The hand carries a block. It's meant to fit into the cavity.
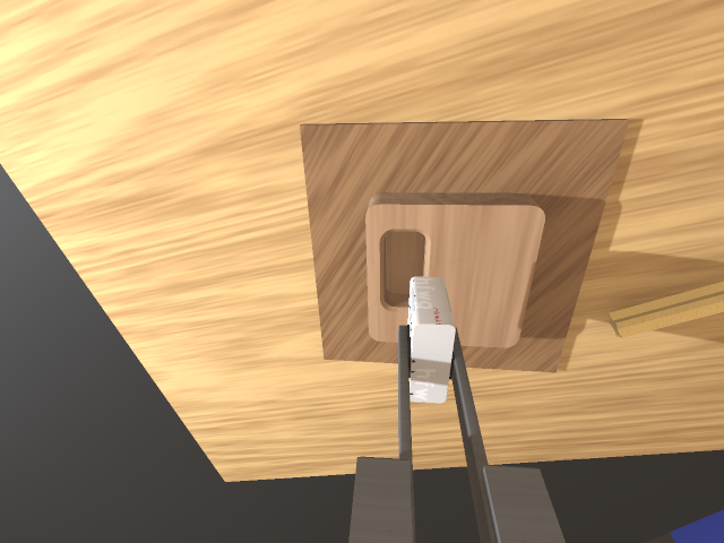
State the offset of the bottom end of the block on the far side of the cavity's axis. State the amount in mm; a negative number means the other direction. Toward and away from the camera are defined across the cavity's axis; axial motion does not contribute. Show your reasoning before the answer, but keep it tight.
Leading end at x=424, y=313, cavity at x=404, y=273
Gap along the axis ≈ 29.5 mm
Pushed straight in, it lands at x=422, y=279
Its miss has a component of 6.6 px away from the camera
Scale that way ≈ 1.74 px/mm
Offset = 6.6 / 1.74 = 3.8 mm
Answer: 3.8
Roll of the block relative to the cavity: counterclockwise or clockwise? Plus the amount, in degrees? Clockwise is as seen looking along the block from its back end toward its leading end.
clockwise, 1 deg
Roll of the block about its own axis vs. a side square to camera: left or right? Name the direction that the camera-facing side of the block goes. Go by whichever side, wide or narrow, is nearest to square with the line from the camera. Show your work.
Across its leading end, its midline runs from x=408, y=313 to x=441, y=314
Square to the camera, that would run from x=408, y=315 to x=441, y=312
So it's rolled about 9° right
Answer: right
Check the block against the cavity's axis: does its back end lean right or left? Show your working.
Leading end at x=424, y=313
30 mm back along its center line: x=430, y=362
If it were straight, that would be at x=427, y=361
The difference has a component of 3.0 px right
At about 2.81 px/mm, that's 3.0 / 2.81 = 1.1 mm
Its back end leans asin(1.1 / 30) = 2° that way, so its leading end points left
Answer: right
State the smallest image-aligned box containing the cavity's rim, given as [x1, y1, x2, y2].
[383, 232, 427, 310]
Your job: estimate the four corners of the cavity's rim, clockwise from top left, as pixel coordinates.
x=383, y=232, x=427, y=233, x=422, y=310, x=384, y=308
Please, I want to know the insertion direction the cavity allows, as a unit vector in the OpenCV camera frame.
[0.12, -0.48, 0.87]
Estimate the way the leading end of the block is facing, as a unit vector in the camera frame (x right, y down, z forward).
[0.08, -0.49, 0.87]
